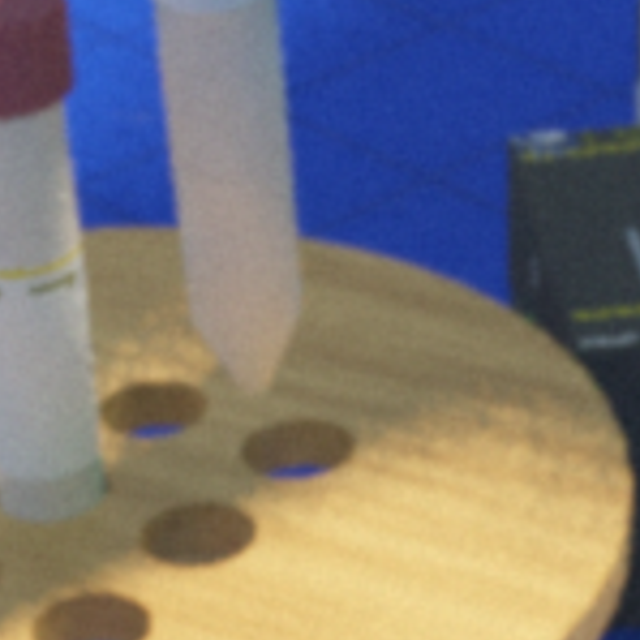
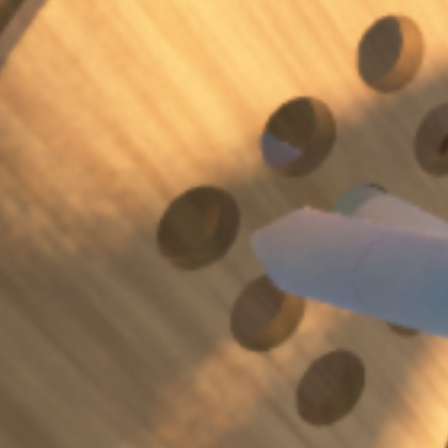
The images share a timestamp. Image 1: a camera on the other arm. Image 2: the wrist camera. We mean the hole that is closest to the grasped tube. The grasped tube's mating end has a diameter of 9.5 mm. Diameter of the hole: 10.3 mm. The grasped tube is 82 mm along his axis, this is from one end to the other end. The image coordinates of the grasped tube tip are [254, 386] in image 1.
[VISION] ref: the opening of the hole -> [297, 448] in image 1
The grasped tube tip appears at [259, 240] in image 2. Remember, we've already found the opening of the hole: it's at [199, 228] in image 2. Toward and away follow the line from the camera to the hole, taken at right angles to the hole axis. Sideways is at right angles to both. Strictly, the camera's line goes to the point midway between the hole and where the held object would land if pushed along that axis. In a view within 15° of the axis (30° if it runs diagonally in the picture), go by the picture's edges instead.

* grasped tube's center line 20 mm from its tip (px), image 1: [234, 197]
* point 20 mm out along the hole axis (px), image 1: [285, 245]
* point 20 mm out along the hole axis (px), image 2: [285, 282]
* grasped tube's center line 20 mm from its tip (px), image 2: [364, 266]
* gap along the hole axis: 7.4 mm
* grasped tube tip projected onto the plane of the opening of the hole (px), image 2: [228, 221]
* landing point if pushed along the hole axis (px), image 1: [259, 459]
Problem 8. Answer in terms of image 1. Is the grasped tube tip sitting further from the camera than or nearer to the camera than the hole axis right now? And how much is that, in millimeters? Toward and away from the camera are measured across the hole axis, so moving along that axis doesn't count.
1.3 mm nearer
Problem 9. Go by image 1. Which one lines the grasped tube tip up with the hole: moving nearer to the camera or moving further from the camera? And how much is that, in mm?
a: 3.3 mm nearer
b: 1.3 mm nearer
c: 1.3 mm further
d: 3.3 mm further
c
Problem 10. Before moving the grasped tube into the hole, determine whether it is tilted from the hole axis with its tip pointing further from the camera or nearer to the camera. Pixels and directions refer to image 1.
further
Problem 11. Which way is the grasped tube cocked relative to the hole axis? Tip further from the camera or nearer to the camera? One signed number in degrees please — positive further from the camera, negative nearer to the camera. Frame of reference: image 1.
+9
